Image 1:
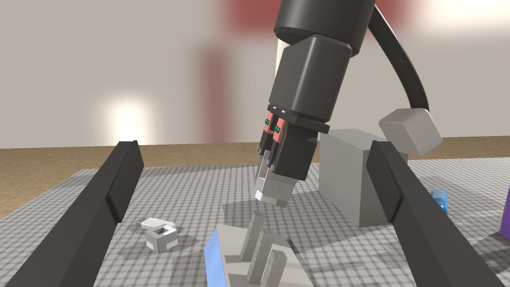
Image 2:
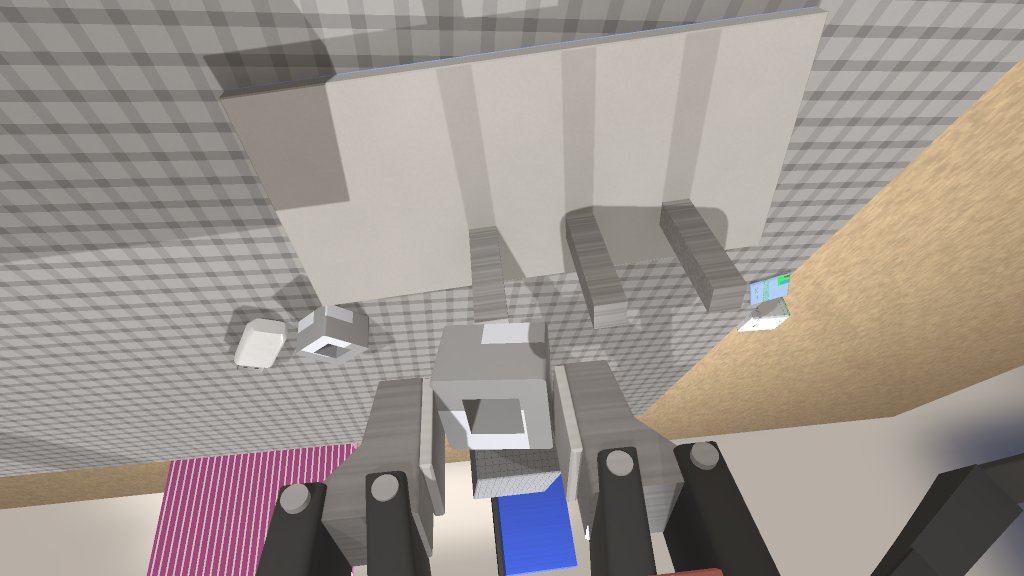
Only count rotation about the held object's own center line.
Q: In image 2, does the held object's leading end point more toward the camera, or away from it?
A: Away
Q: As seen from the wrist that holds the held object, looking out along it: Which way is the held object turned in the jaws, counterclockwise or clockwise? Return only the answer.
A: Counterclockwise
